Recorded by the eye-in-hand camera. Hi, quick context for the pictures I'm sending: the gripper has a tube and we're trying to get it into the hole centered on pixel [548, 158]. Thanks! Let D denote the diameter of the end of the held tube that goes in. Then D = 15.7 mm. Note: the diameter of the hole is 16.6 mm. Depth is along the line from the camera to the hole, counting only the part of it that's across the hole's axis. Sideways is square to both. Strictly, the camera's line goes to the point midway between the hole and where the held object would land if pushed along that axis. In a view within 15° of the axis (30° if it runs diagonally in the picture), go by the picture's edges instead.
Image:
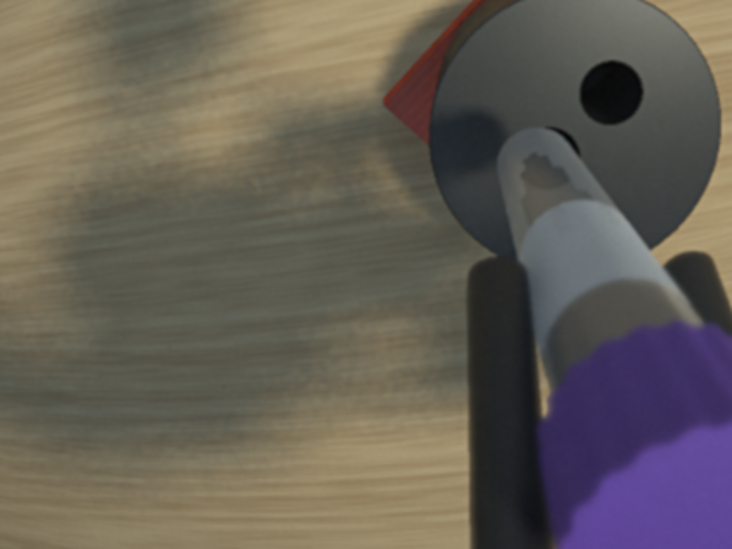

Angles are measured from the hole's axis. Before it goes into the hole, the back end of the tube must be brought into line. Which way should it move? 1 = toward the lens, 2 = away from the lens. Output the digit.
2
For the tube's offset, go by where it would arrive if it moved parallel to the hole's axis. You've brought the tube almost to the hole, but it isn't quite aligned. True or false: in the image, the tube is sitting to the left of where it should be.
True
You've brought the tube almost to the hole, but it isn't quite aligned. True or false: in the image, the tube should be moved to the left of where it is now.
False
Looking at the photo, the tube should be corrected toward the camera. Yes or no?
No
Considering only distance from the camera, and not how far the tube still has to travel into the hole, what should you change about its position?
Move it farther from the camera
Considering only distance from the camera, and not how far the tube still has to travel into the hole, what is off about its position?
It is too close to the camera
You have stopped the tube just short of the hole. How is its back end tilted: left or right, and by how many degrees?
Right, 2.0°
